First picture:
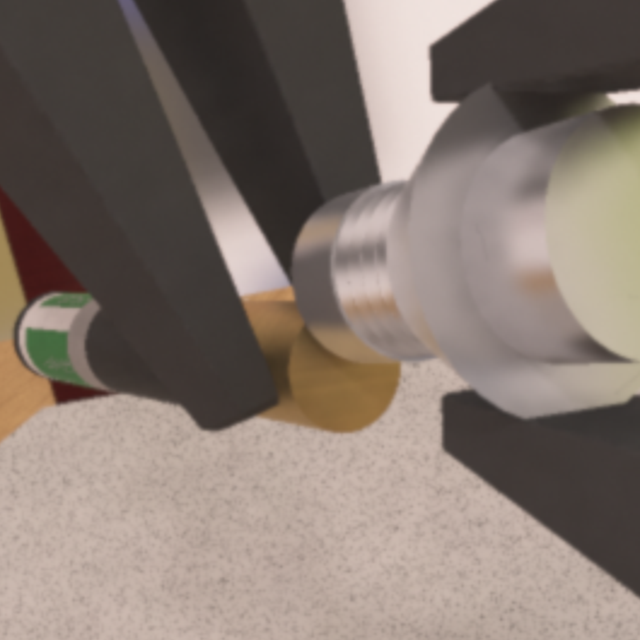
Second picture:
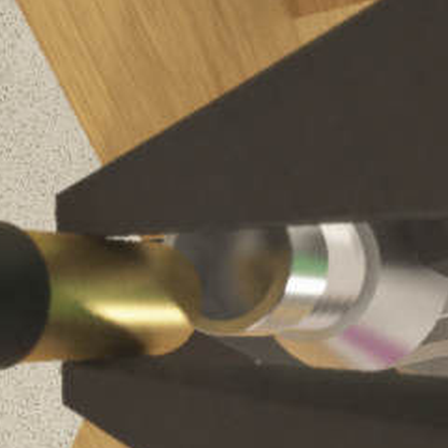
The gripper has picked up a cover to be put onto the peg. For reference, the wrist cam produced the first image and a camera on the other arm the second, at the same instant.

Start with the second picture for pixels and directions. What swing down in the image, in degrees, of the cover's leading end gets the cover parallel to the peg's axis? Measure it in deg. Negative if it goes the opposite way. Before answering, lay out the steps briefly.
Leading end at [221, 260]
50 mm back along its center line: [368, 273]
If it were straight, that would be at [346, 271]
The difference has a component of 1.5 px down in the image
At about 5.2 px/mm, that's 1.5 / 5.2 = 0.3 mm
Its back end leans asin(0.3 / 50) = 0° that way
Answer: 0

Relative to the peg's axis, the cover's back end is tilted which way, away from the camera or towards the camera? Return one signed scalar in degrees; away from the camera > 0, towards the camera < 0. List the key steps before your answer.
Leading end at [221, 260]
50 mm back along its center line: [368, 273]
If it were straight, that would be at [346, 271]
The difference has a component of 22.3 px towards the camera
At about 5.27 px/mm, that's 22.3 / 5.27 = 4.2 mm
Its back end leans asin(4.2 / 50) = 5° that way, so its leading end points away from the camera
Answer: -5

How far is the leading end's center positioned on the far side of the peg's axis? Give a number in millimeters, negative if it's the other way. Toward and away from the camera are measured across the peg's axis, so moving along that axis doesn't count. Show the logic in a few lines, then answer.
The second picture: leading end at [221, 260], peg at [151, 298]
The first picture: leading end at [367, 277], peg at [346, 367]
Let g be the gap along the axis, d the offset away from the second picture's camera, and s the offset downward in the second picture
s ≈ -6.6 mm
In the second picture it looks 10.4 mm out along the axis: 0.53 g - 0.84 d - 0.04 s = 10.4
In the first picture it looks 1.4 mm out along the axis: 0.53 g + 0.44 d - 0.73 s = 1.4
Solving: g = 2.3 mm, d = -10.6 mm
Answer: -10.6

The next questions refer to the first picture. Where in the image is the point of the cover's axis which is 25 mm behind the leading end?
[475, 259]

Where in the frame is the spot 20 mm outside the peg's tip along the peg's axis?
[433, 377]

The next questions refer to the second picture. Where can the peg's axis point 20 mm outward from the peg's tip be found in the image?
[213, 300]

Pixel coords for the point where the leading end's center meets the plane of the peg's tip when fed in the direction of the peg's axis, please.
[214, 259]

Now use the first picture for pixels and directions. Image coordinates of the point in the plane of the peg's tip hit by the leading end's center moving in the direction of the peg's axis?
[358, 277]

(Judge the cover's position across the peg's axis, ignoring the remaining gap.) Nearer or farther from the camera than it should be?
farther

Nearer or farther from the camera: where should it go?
nearer
